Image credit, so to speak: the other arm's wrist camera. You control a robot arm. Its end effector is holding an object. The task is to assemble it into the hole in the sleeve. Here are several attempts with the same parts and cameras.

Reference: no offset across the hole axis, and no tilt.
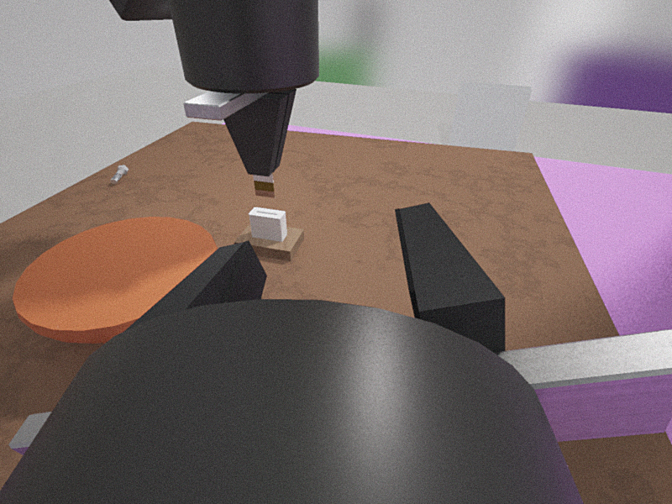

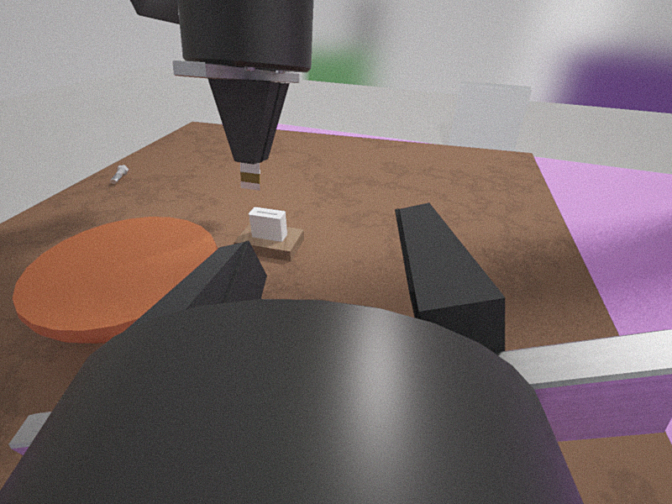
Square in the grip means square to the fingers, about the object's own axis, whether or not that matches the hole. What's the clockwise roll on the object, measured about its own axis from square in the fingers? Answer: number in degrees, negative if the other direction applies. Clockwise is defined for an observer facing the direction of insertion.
-3
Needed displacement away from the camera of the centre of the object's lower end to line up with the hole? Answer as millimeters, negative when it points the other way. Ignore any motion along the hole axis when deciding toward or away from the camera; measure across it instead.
-4.2
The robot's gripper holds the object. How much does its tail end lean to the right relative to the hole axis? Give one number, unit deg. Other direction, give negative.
6
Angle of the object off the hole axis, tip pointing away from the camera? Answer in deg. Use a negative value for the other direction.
-10
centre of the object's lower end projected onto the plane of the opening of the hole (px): (253, 210)
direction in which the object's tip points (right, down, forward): [-0.07, 0.91, 0.41]

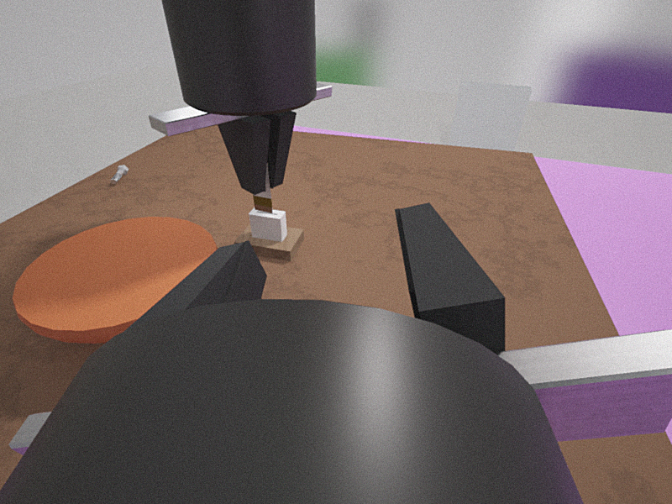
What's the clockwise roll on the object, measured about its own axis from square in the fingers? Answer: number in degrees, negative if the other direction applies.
-23
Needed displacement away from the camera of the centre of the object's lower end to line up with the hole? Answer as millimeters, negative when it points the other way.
3.2
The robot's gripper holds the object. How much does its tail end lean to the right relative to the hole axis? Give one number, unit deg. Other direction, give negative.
0
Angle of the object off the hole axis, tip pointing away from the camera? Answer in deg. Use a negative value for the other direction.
0
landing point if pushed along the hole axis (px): (264, 215)
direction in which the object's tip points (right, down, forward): [-0.01, 0.81, 0.59]

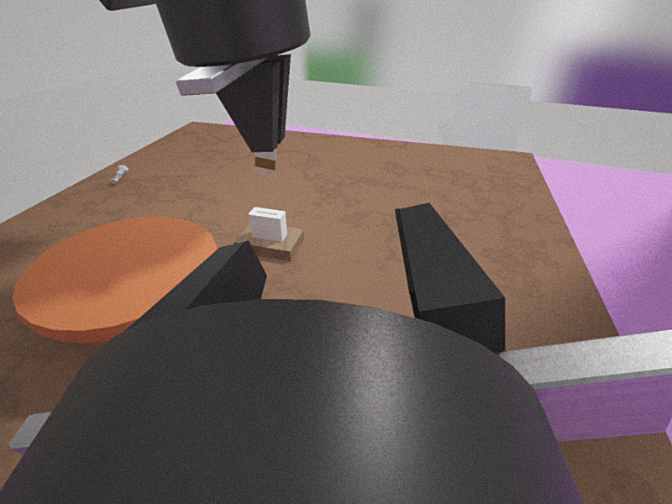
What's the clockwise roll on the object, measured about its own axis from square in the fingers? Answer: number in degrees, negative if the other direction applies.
1
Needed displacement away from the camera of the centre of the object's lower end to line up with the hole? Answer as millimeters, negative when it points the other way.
-2.3
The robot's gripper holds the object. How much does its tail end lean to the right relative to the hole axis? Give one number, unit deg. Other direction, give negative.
7
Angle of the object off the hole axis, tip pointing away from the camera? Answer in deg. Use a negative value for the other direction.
-1
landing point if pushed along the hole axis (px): (268, 210)
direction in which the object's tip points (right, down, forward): [-0.13, 0.83, 0.54]

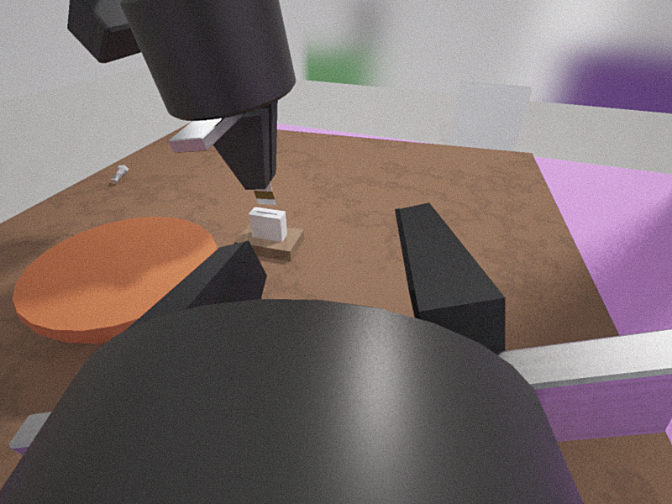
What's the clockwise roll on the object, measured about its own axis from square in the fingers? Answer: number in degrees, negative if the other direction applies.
3
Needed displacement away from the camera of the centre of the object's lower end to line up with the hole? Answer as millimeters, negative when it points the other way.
-3.7
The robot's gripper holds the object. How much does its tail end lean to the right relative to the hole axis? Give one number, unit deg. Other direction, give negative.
-9
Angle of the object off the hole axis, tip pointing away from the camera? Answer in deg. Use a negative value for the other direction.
7
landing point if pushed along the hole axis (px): (267, 209)
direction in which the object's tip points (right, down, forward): [0.12, 0.71, 0.70]

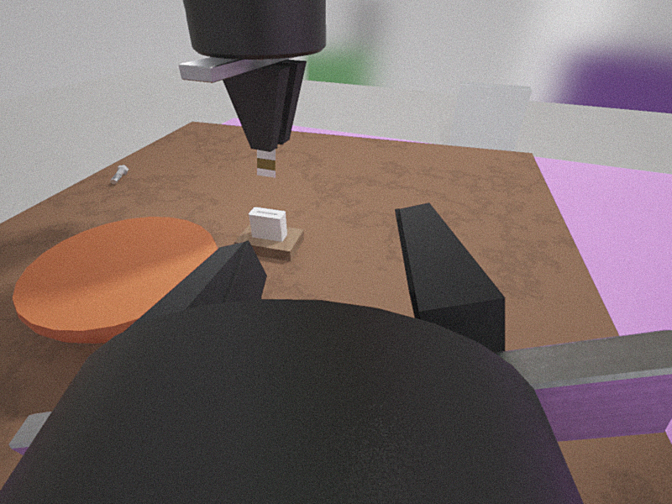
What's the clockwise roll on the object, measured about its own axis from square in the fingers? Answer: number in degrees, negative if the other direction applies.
0
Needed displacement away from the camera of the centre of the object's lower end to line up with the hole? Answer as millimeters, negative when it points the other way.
-1.3
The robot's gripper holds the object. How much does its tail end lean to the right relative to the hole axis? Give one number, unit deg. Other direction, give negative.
6
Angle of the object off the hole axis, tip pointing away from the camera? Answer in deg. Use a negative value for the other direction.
-13
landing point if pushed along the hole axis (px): (269, 211)
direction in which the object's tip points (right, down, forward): [-0.07, 0.93, 0.37]

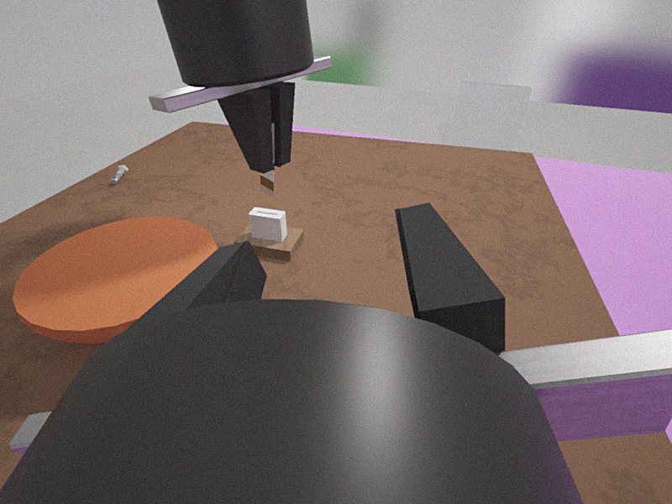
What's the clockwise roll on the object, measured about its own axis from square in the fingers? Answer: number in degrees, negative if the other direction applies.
0
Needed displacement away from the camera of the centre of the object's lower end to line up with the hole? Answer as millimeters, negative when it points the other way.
1.0
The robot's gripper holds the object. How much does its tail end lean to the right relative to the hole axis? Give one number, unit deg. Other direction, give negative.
5
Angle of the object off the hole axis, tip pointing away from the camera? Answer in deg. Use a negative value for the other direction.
0
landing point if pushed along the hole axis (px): (269, 213)
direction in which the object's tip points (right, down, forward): [-0.10, 0.82, 0.57]

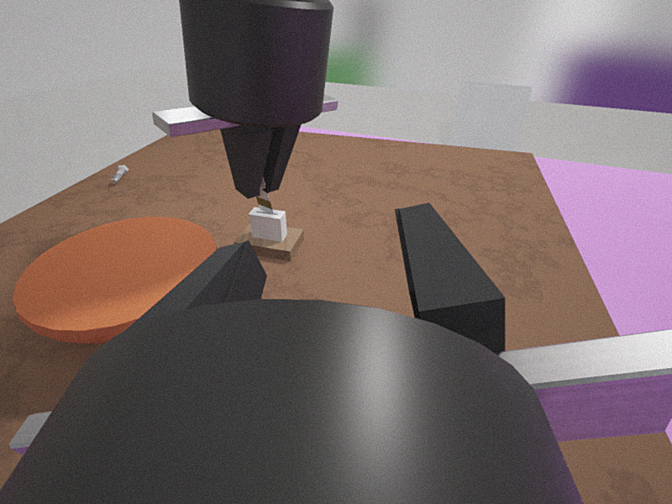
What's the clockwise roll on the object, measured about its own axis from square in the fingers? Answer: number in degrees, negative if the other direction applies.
-7
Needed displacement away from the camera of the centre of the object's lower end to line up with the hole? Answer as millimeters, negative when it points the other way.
0.0
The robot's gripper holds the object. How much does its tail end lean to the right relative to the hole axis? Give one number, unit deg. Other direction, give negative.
-9
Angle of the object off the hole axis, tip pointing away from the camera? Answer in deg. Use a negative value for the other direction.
3
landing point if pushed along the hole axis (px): (267, 212)
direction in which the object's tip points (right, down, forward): [0.13, 0.75, 0.65]
